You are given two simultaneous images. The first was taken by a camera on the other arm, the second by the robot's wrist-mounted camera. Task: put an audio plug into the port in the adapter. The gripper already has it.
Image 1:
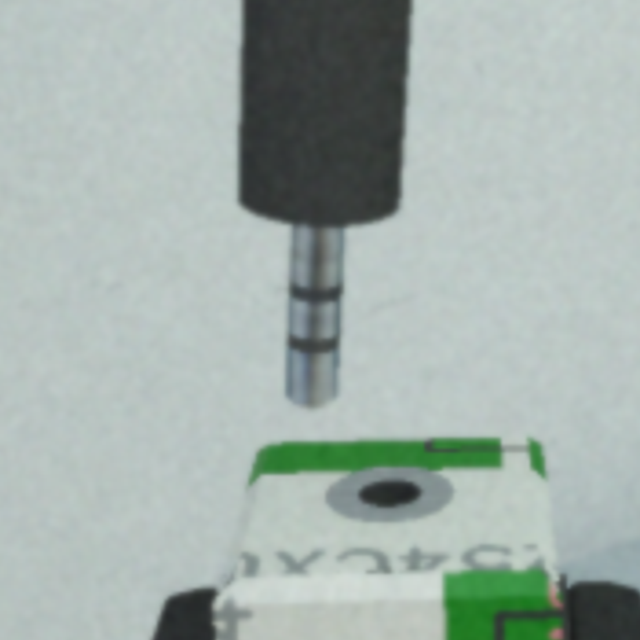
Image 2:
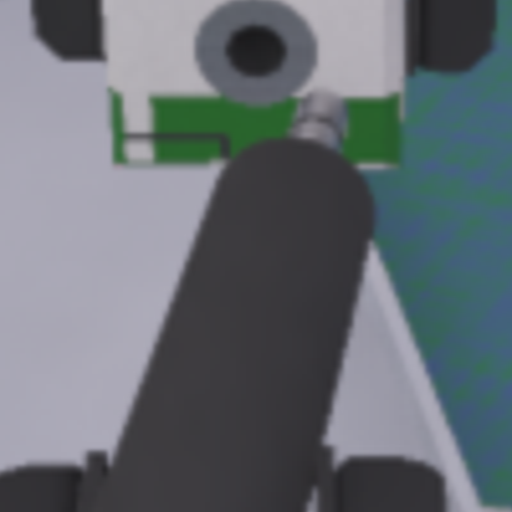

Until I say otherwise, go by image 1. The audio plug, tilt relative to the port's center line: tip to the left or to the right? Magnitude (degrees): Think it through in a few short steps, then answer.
Tip at (310, 401)
20 mm back along its center line: (323, 108)
If it were straight, that would be at (296, 102)
The difference has a component of 27.3 px to the right
At about 16.18 px/mm, that's 27.3 / 16.18 = 1.7 mm
Its back end leans asin(1.7 / 20) = 5° that way, so its tip points to the left
=> 5° left
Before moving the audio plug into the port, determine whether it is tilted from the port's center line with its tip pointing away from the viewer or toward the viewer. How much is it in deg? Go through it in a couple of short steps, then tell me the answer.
If it were straight, the audio plug would be seen about 68° from end-on
It's seen about 64° from end-on
Its back end leans 68 - 64 = 4° toward the viewer, so its tip points away from the viewer
=> 4° away
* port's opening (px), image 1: (390, 493)
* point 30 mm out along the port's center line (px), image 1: (374, 46)
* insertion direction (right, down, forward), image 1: [0.01, 0.96, 0.29]
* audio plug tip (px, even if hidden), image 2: (324, 109)
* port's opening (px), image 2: (256, 50)
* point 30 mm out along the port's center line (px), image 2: (218, 298)
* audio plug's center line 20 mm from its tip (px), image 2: (278, 260)
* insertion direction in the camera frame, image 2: [0.04, -0.45, 0.89]
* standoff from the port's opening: 6.4 mm
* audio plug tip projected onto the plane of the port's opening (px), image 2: (328, 63)
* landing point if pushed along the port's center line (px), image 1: (315, 489)
